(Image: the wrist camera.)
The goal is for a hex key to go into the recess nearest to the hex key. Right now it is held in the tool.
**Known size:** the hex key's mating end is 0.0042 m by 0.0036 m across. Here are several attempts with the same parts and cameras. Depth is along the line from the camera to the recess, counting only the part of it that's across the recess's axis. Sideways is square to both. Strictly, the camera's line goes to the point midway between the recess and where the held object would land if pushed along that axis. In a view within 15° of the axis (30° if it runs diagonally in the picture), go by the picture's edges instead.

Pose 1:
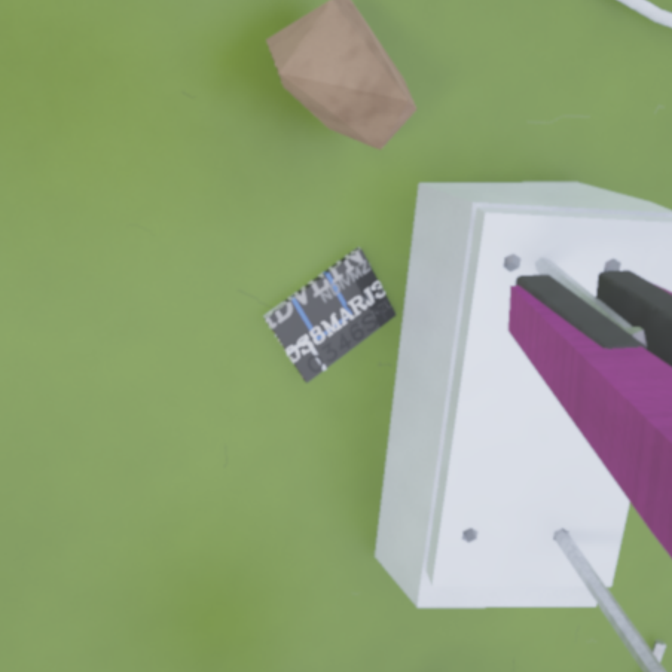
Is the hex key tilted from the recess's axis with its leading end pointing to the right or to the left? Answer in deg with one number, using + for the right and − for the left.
+13
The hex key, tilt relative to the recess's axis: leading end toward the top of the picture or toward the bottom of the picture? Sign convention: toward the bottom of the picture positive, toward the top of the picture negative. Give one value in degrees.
+8
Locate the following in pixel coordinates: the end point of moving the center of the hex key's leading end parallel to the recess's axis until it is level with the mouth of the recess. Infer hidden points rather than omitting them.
(540, 263)
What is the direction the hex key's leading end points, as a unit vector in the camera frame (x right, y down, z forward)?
[0.13, -0.16, 0.98]

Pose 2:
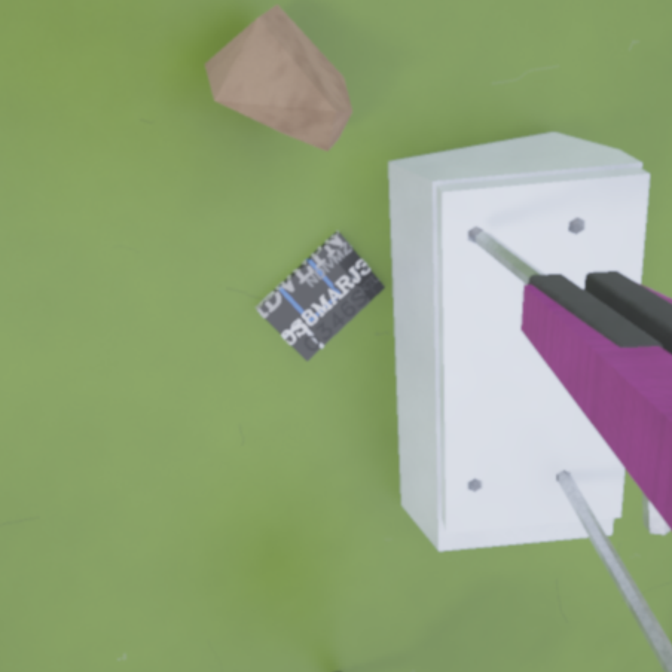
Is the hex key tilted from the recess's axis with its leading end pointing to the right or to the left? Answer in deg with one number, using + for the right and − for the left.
-3
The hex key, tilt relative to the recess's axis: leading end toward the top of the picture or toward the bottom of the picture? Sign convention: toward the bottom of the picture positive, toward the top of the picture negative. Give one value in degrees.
+5
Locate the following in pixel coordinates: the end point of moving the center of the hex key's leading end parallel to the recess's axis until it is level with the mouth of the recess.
(472, 225)
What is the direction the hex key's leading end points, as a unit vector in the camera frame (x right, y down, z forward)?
[-0.10, -0.29, 0.95]

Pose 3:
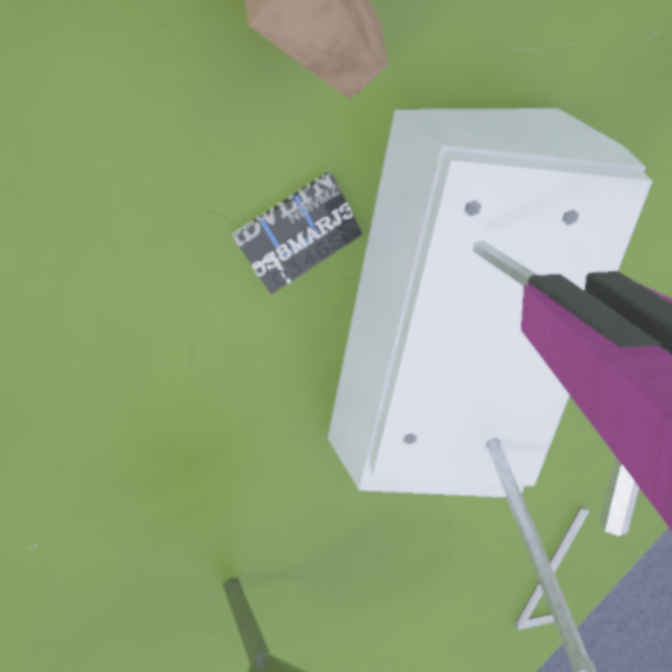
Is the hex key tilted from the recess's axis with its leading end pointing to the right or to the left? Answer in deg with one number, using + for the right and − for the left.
-11
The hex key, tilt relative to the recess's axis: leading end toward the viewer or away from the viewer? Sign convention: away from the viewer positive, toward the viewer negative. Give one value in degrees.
+13
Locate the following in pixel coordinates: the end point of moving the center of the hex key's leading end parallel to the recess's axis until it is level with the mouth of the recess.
(468, 225)
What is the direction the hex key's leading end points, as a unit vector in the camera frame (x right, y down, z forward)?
[-0.11, -0.25, 0.96]

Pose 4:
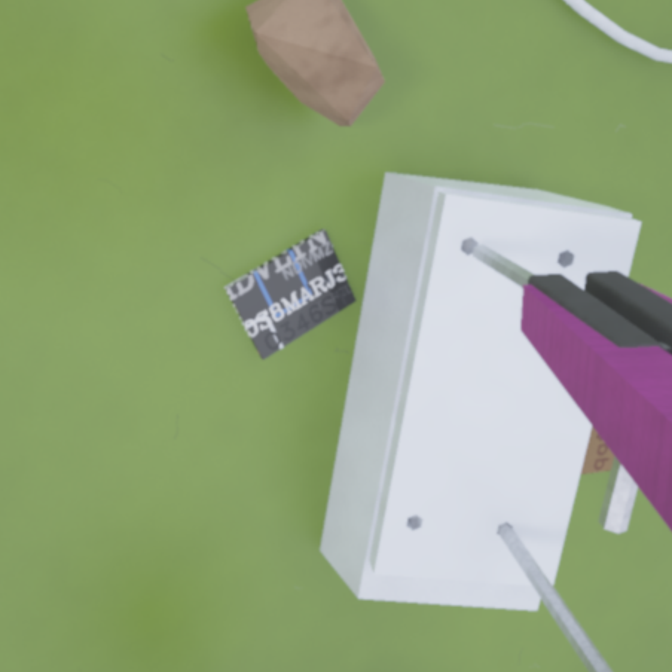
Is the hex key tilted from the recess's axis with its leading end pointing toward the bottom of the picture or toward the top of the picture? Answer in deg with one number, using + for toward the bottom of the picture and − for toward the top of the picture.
0
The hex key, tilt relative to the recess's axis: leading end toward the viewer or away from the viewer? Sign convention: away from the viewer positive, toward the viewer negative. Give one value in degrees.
0
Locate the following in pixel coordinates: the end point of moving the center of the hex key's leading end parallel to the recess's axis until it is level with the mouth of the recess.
(470, 246)
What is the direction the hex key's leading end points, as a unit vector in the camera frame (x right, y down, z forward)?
[-0.11, -0.22, 0.97]

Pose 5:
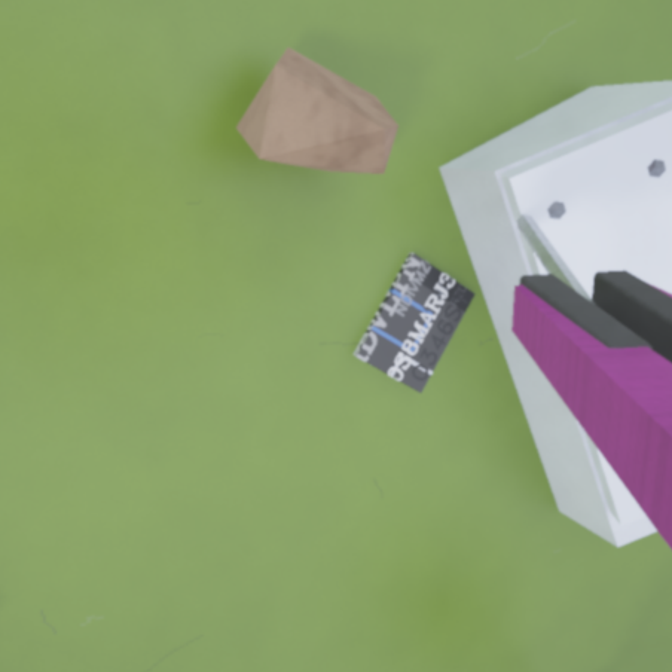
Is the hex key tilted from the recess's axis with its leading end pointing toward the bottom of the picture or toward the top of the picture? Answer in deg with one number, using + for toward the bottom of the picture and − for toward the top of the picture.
-8
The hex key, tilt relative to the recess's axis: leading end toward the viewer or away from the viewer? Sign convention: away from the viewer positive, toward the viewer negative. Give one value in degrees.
+5
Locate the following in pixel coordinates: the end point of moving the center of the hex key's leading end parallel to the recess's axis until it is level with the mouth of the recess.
(523, 221)
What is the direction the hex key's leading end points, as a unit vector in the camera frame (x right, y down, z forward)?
[0.05, -0.37, 0.93]

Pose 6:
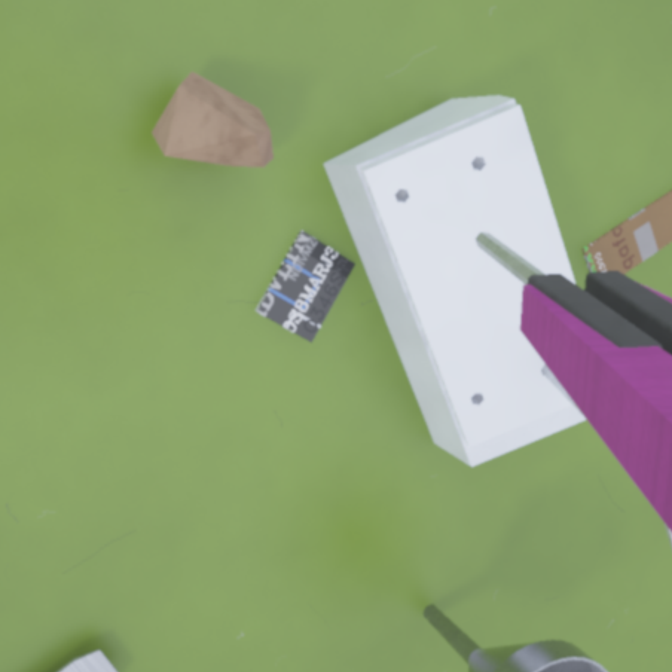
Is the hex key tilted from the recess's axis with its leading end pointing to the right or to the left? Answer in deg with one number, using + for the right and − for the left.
0
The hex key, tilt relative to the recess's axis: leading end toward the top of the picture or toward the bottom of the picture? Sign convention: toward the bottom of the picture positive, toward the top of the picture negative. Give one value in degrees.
0
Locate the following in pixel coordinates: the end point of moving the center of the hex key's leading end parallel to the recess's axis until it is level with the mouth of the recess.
(420, 190)
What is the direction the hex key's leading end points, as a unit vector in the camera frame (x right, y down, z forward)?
[-0.10, -0.29, 0.95]
